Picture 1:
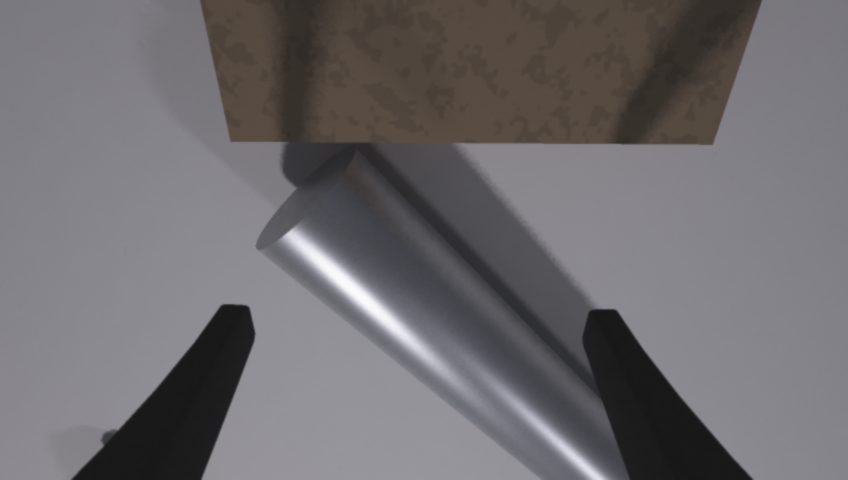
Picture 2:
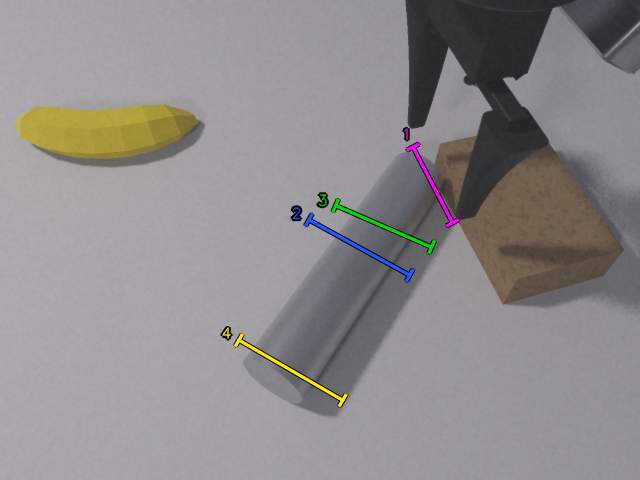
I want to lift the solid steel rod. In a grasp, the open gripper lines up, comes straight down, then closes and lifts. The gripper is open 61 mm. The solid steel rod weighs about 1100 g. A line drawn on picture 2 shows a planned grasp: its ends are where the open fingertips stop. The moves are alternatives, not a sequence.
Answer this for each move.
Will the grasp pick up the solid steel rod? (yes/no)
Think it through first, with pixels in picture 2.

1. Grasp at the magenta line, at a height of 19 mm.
Open fingertips: (413, 146) and (452, 222)
Way in: clear.
The fingers overlap it by 15 mm from their tips.
They meet a corner or a slope.
That's too steep for friction to hold.
Answer: no

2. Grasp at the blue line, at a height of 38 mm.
Open fingertips: (308, 219) and (409, 275)
Way in: clear.
Between the pads: nothing. They close 4 mm short of it.
Answer: no
